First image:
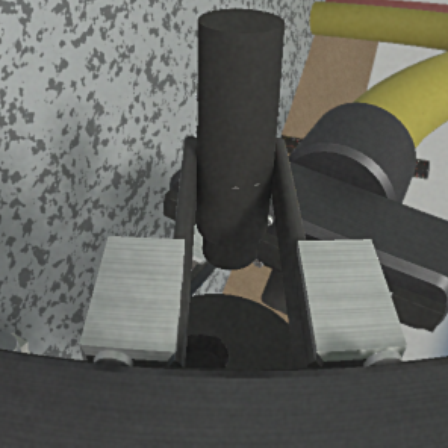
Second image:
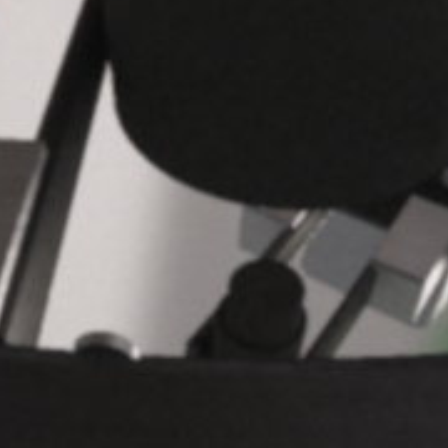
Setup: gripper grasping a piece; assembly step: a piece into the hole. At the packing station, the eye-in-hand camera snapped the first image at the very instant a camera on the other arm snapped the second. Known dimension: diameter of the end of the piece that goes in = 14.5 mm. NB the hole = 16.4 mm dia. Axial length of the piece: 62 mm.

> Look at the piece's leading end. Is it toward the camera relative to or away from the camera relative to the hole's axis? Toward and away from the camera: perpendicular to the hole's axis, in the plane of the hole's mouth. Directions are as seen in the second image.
Toward
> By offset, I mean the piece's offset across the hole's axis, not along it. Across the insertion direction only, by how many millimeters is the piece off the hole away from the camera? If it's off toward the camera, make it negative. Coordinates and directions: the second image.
-3.6 mm
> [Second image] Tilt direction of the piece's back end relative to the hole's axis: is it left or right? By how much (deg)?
Left, 5 degrees
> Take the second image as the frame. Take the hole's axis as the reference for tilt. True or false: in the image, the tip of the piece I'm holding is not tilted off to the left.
True
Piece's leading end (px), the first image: (230, 252)
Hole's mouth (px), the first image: (202, 354)
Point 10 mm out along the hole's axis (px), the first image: (205, 336)
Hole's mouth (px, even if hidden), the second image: (262, 79)
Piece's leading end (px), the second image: (267, 284)
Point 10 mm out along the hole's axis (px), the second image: (261, 128)
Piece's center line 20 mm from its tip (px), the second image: (256, 347)
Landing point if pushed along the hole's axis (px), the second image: (271, 93)
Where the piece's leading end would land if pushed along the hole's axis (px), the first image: (212, 349)
